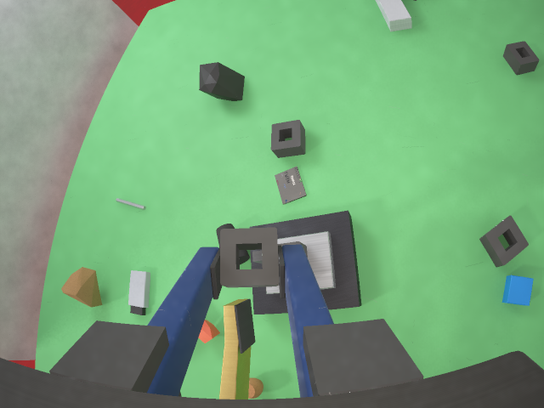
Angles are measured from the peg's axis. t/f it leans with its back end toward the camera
true
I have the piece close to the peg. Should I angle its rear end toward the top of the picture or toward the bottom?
Bottom
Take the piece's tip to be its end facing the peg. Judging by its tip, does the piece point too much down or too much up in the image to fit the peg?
down
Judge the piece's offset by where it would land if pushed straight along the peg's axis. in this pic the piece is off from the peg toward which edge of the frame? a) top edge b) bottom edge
b
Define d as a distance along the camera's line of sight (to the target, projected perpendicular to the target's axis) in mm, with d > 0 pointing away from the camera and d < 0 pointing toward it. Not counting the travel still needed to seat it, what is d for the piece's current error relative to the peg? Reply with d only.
-2
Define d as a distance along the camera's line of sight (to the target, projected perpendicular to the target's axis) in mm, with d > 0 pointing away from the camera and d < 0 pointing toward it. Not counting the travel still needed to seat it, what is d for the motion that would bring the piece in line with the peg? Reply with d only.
2
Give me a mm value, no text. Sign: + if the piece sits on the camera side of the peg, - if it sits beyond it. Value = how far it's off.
2
